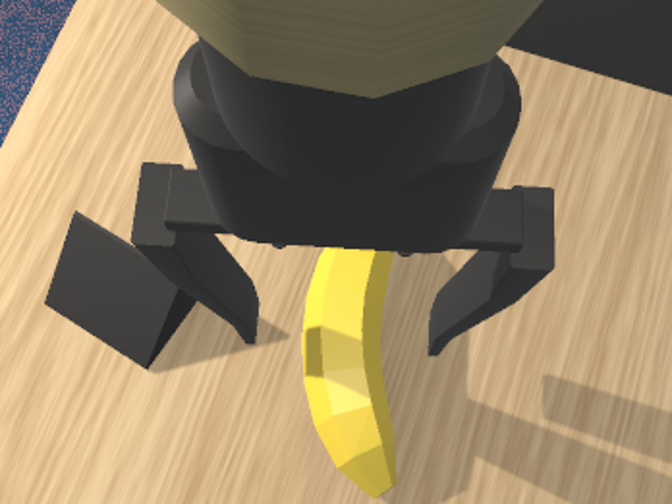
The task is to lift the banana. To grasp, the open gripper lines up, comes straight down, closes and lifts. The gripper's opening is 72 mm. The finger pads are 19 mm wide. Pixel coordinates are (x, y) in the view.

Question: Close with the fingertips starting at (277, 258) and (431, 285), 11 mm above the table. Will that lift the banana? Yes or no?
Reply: Yes
